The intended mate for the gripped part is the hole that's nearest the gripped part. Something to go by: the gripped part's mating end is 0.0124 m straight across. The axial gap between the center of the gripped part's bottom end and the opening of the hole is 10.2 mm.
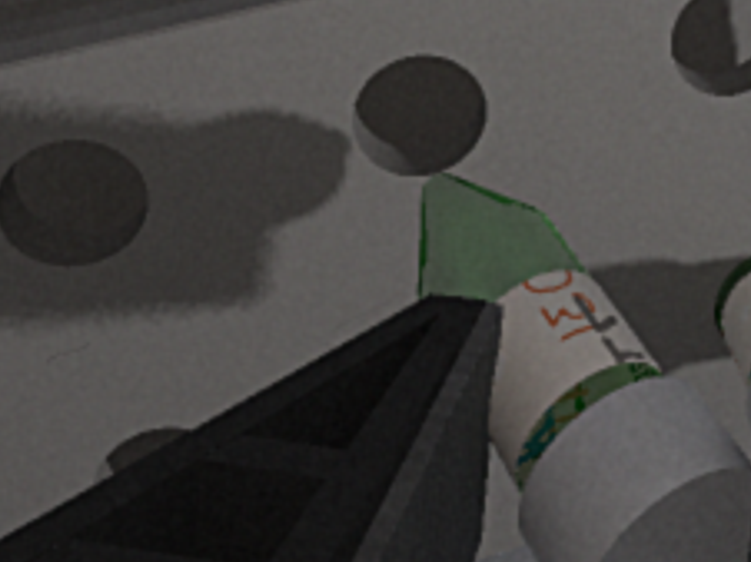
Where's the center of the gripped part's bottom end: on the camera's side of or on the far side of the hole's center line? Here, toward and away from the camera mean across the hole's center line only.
far side

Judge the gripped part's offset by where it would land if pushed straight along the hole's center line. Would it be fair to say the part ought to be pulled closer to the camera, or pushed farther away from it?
pulled

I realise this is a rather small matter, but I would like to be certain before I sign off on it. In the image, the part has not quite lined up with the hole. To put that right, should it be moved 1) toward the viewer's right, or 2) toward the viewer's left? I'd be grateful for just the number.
2

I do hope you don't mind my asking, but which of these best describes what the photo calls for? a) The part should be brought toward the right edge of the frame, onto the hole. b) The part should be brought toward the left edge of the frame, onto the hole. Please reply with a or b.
b

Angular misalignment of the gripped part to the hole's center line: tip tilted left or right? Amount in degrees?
19° left

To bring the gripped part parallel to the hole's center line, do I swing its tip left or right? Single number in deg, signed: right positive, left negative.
19

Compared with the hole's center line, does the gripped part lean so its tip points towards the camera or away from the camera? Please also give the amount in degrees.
11° towards

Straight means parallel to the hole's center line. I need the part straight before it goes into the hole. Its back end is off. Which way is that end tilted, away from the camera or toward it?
Away from the camera.
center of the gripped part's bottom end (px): (437, 187)
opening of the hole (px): (420, 116)
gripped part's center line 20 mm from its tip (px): (536, 342)
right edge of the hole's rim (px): (486, 107)
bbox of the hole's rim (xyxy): [352, 55, 486, 176]
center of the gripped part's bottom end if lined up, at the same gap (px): (424, 169)
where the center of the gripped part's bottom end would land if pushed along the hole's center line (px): (432, 133)
